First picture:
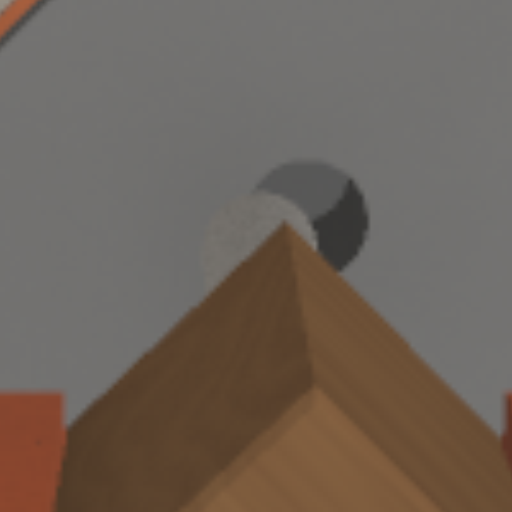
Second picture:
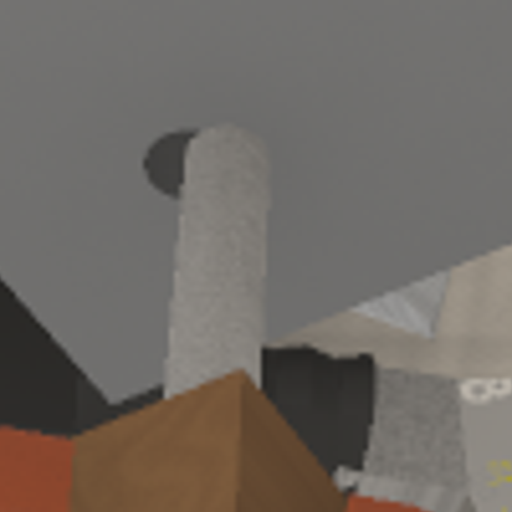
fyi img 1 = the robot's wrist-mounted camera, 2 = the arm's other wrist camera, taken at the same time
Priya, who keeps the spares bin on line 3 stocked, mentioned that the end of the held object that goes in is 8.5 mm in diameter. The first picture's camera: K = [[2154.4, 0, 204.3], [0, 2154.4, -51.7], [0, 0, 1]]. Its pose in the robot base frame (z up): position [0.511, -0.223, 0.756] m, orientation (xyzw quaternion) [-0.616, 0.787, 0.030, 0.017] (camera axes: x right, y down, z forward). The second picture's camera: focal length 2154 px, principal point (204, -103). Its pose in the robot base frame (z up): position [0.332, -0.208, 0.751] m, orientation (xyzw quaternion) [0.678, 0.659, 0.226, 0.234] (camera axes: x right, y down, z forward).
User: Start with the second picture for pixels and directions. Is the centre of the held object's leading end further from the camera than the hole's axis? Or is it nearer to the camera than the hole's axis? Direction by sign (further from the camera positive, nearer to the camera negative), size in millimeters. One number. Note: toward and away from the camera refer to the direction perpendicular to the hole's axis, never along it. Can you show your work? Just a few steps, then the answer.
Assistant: The second picture: tip at (227, 159), hole at (189, 165)
The first picture: tip at (259, 248), hole at (306, 220)
Let g be the gap along the axis, d the offset away from the second picture's camera, and s the offset to the right in the second picture
s ≈ 3.8 mm
In the second picture it looks -1.0 mm out along the axis: 0.65 g + 0.76 d - 0.01 s = -1.0
In the first picture it looks 1.2 mm out along the axis: 0.22 g - 0.97 d - 0.06 s = 1.2
Solving: g = 0.2 mm, d = -1.4 mm
Answer: -1.4
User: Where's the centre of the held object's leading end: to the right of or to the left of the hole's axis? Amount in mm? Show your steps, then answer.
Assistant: Tip at (227, 159), hole at (189, 165)
Gap along the axis ≈ 0.2 mm
Pushed straight in, it lands at (227, 157)
Its miss has a component of 37.3 px to the right
Scale that way ≈ 9.85 px/mm
Offset = 37.3 / 9.85 = 3.8 mm
Answer: 3.8 mm right
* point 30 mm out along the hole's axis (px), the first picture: (330, 328)
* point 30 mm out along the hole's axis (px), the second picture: (170, 383)
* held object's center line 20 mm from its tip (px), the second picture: (218, 295)
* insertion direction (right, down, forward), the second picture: [0.05, -0.55, 0.83]
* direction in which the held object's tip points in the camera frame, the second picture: [0.05, -0.53, 0.84]
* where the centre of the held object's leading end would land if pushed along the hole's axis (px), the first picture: (259, 247)
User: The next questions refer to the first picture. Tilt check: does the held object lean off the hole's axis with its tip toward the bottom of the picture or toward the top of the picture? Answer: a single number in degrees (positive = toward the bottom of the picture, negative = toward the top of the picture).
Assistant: -1
